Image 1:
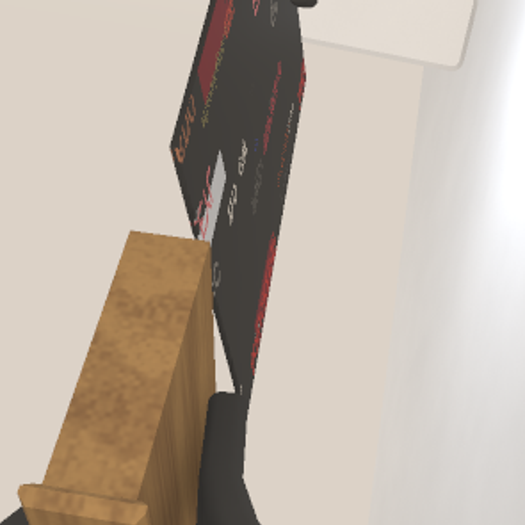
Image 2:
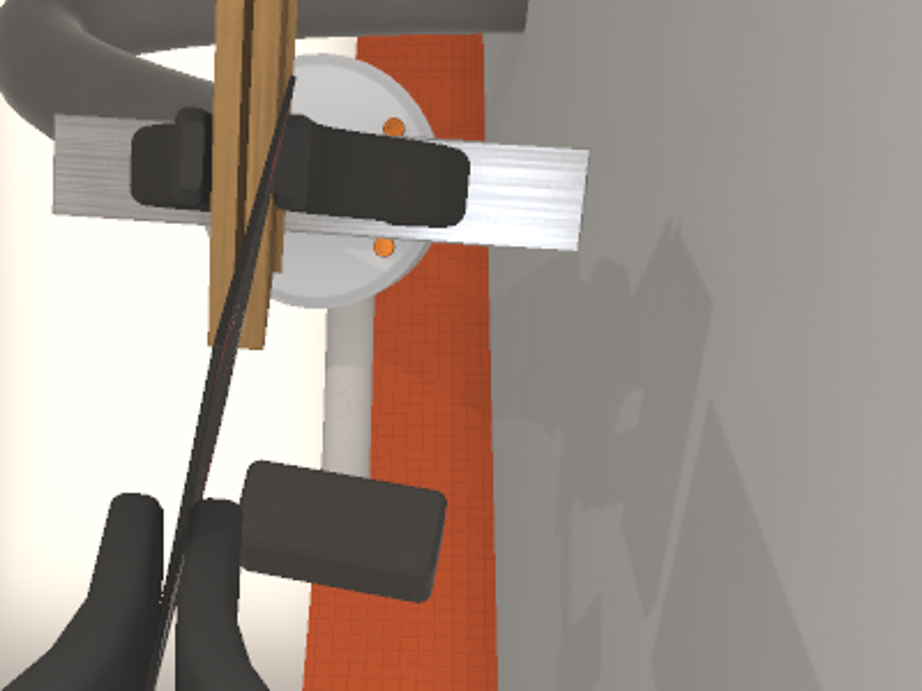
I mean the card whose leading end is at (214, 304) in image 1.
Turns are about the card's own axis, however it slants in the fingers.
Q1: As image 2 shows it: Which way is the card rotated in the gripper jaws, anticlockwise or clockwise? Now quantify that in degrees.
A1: clockwise, 8.9°

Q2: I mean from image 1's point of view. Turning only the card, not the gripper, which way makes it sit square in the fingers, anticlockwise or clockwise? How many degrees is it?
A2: clockwise, 8.9°
